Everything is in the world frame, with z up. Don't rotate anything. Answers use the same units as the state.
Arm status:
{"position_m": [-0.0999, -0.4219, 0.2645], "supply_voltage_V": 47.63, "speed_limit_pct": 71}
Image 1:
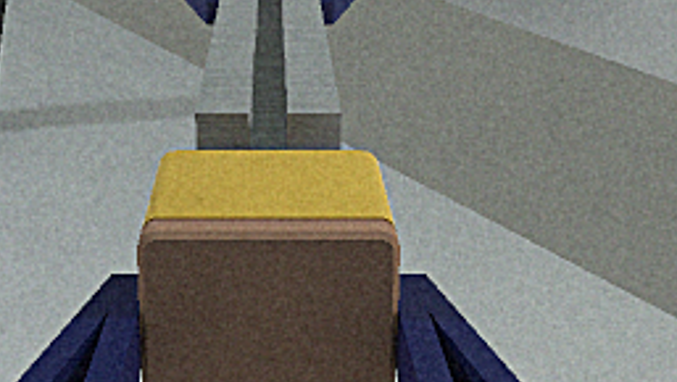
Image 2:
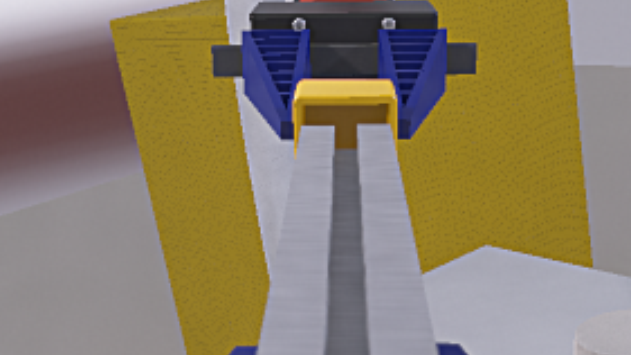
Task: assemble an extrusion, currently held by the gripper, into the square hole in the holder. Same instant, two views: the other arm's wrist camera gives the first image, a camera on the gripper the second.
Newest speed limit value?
71%

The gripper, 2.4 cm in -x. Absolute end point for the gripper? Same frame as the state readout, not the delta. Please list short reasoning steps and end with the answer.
Now at [-0.0999, -0.4219, 0.2645]
Move by [-0.0240, 0.0000, 0.0000]
x: -0.0999 - 0.0240 = -0.1239
y: -0.4219 + 0.0000 = -0.4219
z: 0.2645 + 0.0000 = 0.2645
Answer: [-0.1239, -0.4219, 0.2645]
